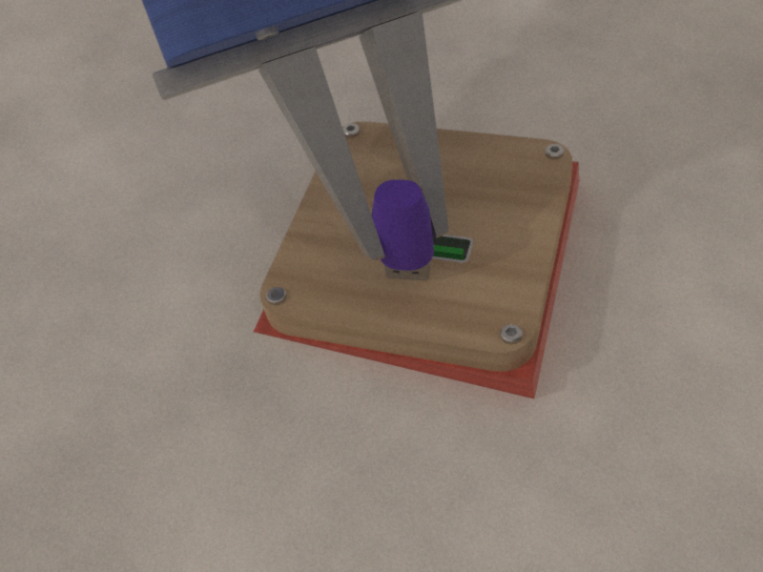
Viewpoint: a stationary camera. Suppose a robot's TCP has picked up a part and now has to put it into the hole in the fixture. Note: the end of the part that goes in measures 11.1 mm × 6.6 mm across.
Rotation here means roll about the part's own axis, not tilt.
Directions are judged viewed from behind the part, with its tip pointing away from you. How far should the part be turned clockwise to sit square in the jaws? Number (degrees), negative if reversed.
-32

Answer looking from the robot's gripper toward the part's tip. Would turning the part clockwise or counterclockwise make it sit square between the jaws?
counterclockwise
